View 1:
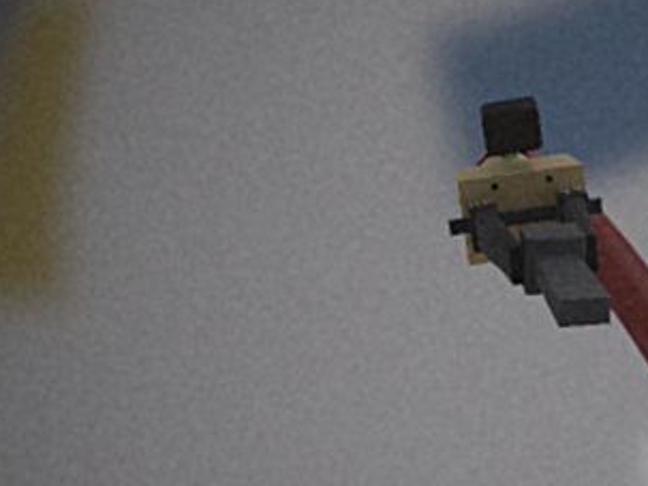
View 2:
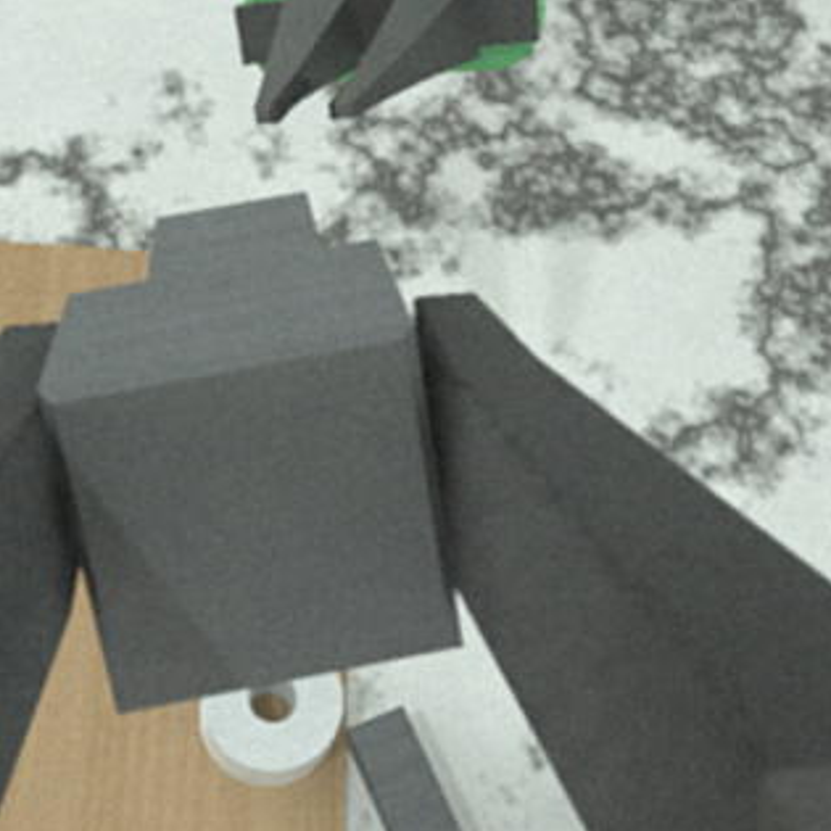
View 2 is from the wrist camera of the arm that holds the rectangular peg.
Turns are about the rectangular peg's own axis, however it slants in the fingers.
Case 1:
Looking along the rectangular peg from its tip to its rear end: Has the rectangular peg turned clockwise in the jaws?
Yes
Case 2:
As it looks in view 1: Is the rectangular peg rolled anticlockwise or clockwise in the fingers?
Clockwise
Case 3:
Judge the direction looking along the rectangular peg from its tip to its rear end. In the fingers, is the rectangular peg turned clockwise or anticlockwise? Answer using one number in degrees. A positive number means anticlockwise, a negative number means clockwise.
-6.6
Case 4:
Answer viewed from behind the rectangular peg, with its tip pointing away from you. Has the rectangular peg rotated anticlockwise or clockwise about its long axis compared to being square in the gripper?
Anticlockwise
